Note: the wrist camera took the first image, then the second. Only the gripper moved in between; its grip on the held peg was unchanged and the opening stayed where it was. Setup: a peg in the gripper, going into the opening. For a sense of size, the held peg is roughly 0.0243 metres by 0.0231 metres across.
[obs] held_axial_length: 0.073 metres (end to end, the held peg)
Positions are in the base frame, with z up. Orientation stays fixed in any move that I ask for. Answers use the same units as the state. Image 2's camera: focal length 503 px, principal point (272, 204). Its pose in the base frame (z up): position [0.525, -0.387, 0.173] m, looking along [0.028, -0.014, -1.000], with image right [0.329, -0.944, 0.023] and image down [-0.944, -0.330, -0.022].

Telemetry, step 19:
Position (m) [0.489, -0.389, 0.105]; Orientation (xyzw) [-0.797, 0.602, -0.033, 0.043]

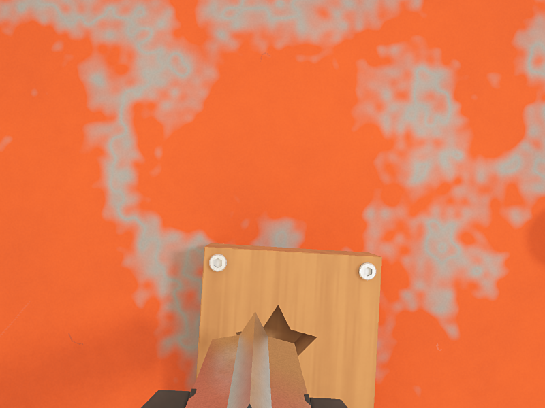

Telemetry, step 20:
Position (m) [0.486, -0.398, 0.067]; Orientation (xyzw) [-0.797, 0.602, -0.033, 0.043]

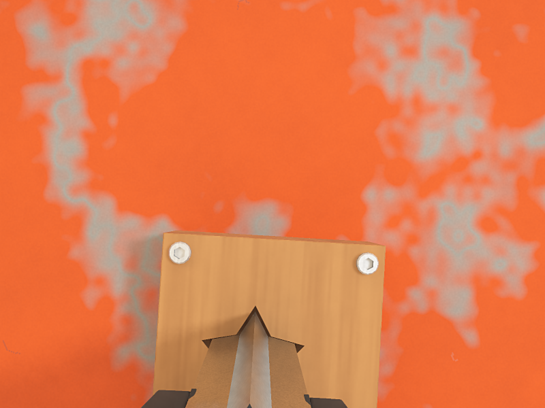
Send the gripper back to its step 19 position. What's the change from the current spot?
[0.003, 0.009, 0.038]
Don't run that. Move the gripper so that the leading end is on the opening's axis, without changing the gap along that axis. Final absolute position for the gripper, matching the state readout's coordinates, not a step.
[0.485, -0.398, 0.067]
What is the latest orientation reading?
[-0.797, 0.602, -0.033, 0.043]
